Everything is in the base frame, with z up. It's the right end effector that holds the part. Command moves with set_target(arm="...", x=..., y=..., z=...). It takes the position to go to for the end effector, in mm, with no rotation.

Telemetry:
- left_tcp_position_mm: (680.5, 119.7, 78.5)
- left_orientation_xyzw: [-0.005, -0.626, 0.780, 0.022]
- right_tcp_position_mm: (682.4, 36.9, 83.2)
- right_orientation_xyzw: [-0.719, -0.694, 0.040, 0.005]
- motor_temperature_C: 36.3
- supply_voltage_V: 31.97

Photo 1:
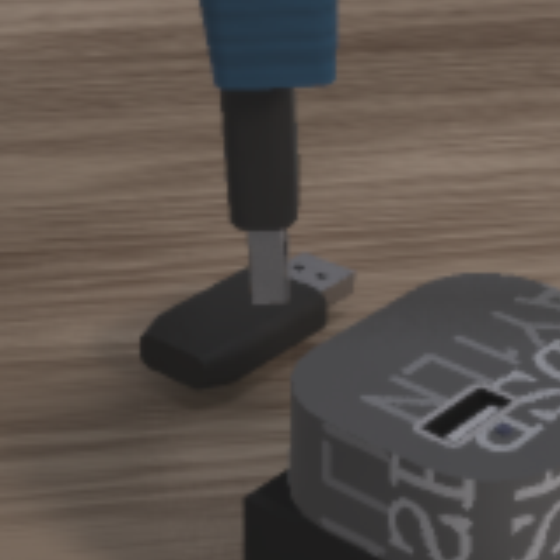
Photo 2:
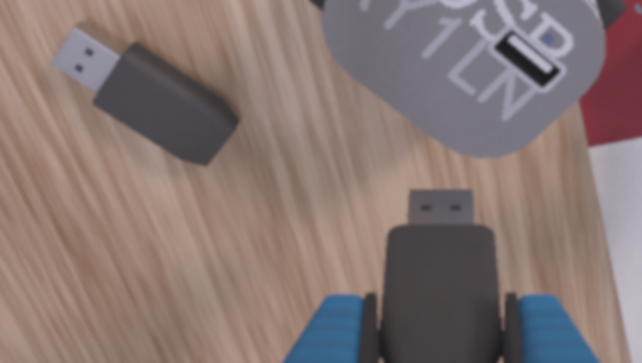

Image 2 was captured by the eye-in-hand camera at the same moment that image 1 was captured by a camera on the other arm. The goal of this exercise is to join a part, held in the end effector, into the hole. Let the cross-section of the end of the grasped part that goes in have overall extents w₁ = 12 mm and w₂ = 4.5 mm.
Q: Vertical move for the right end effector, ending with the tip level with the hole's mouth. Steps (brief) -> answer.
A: Now at (682.4, 36.9, 83.2)
Move by (0.0, 0.0, -9.9)
x: 682.4 + 0.0 = 682.4
y: 36.9 + 0.0 = 36.9
z: 83.2 - 9.9 = 73.3
So: set_target(arm="right", x=682.4, y=36.9, z=73.3)
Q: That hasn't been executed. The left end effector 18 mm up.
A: set_target(arm="left", x=680.5, y=119.7, z=96.5)
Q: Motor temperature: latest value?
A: 36.3 C
